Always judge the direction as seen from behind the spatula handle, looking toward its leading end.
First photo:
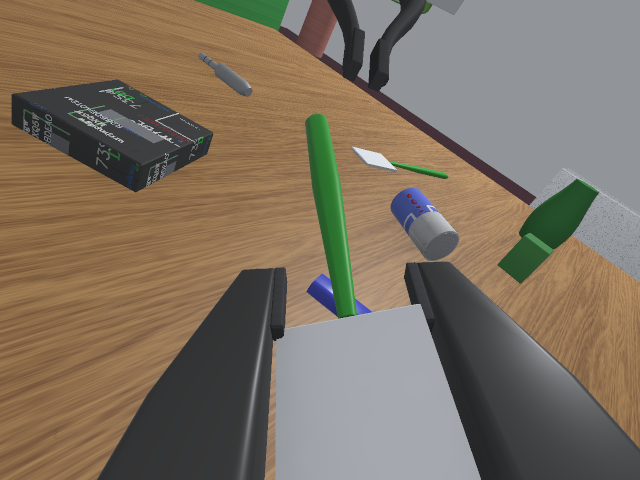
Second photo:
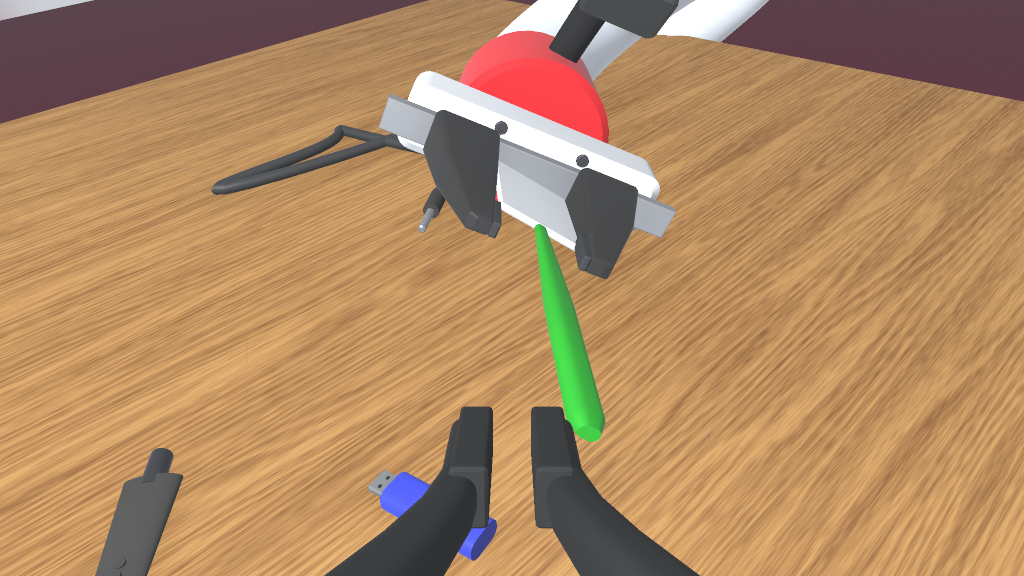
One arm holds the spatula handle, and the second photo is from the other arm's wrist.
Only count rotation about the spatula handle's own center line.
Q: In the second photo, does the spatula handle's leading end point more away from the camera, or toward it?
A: toward
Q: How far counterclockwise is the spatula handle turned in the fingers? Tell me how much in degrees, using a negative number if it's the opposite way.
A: 10
